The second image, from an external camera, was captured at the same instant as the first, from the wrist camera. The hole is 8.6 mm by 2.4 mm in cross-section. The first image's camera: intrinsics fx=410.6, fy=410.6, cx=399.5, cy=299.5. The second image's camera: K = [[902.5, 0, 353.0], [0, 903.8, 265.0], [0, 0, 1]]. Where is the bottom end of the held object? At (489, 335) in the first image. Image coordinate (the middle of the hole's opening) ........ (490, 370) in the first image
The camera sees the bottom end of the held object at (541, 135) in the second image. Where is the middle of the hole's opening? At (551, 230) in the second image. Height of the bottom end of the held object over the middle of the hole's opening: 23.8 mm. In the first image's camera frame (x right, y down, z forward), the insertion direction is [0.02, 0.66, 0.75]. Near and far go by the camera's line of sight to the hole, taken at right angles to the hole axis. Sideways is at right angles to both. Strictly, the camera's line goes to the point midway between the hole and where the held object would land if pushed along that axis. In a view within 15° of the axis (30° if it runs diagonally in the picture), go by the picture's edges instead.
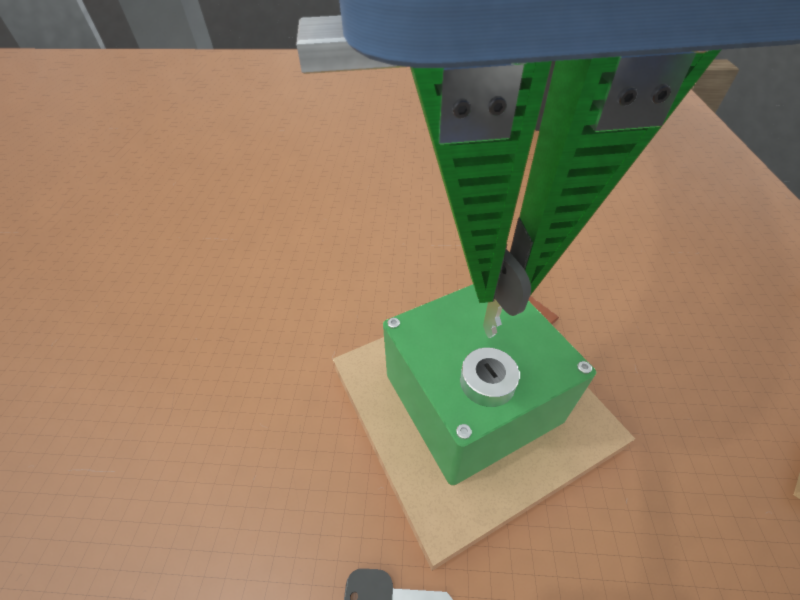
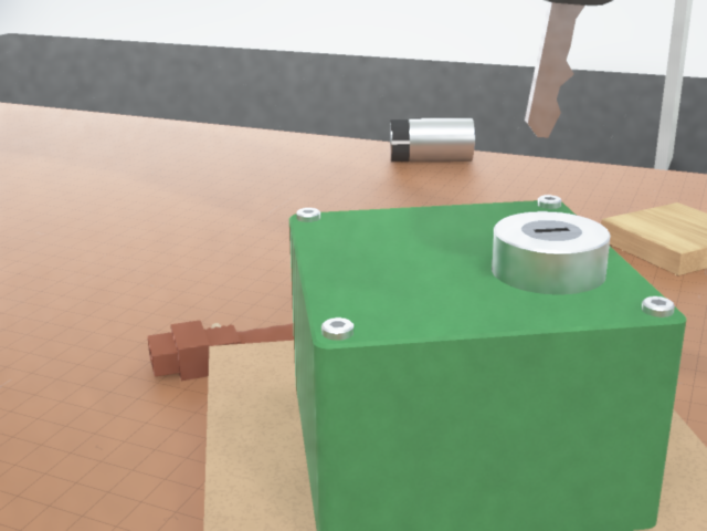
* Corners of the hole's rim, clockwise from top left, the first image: (483, 364), (487, 362), (498, 376), (494, 378)
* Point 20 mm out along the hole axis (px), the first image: (497, 346)
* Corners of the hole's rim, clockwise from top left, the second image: (532, 229), (567, 227), (570, 231), (535, 233)
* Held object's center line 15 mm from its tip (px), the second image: (555, 70)
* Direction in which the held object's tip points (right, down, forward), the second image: [-0.10, 0.88, 0.46]
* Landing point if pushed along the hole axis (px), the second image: (534, 233)
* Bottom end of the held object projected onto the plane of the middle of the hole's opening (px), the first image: (482, 364)
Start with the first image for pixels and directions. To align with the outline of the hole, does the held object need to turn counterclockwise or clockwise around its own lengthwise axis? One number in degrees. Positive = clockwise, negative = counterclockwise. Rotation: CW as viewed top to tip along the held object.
-1
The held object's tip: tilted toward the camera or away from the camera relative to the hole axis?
Away
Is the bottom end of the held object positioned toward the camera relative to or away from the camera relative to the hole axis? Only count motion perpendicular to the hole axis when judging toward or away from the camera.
Away
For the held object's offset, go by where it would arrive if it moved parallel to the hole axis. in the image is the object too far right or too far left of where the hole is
too far left
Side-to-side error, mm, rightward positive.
-4.6 mm
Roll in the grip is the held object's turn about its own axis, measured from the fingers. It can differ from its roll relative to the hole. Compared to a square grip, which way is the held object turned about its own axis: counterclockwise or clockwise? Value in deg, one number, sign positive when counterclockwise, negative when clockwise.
19
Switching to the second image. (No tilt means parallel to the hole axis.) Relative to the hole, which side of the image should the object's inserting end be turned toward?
Right
